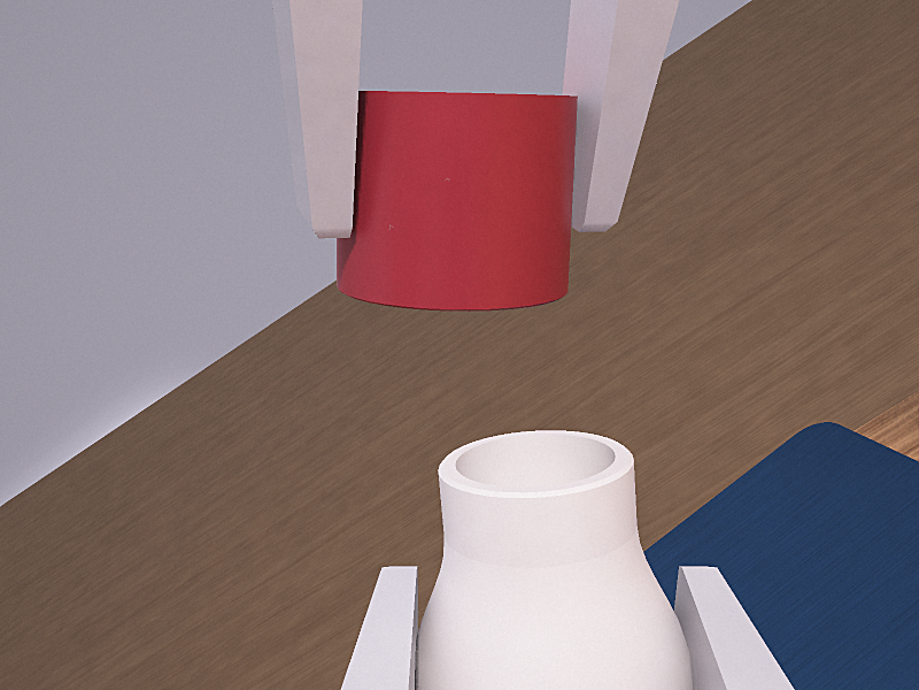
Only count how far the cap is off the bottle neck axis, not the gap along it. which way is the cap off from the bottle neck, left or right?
left

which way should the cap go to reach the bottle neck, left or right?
right

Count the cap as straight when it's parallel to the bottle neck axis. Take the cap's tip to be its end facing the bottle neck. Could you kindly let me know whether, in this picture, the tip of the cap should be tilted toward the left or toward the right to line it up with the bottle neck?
The tip should be tilted toward the right.

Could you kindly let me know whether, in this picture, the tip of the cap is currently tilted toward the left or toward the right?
The tip is tilted toward the left.

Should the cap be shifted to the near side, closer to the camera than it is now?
Yes

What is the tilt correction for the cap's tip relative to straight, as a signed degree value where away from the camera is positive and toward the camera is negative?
-2°

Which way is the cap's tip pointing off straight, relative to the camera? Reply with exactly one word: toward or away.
away
